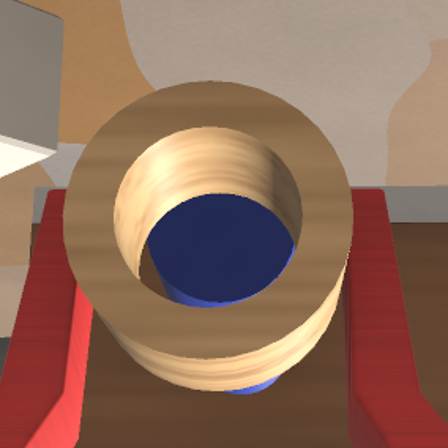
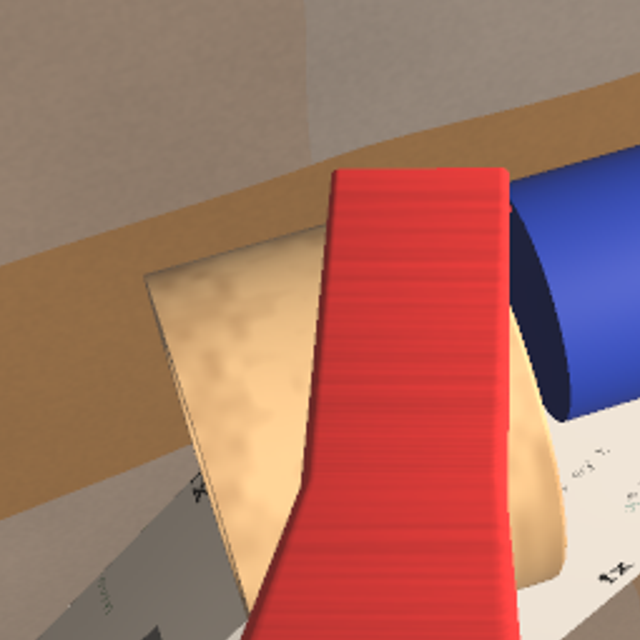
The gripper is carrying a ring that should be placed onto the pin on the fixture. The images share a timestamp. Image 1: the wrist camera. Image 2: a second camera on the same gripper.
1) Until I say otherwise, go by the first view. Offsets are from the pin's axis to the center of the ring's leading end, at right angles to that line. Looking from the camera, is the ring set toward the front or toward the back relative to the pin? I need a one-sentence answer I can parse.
It is set toward the front.
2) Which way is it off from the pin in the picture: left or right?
Left
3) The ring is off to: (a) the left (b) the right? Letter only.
a
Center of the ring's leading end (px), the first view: (218, 268)
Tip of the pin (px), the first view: (221, 229)
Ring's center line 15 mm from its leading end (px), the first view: (210, 228)
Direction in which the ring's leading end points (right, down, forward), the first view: [0.00, 0.27, 0.96]
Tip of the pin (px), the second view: (526, 305)
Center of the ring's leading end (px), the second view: (496, 385)
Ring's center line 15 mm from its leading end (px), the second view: (270, 454)
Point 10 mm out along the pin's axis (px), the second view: (382, 348)
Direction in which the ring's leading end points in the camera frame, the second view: [0.94, -0.29, 0.19]
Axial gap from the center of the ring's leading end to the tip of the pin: 4.1 mm
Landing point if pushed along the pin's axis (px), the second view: (555, 366)
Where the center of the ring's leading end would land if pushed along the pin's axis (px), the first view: (220, 278)
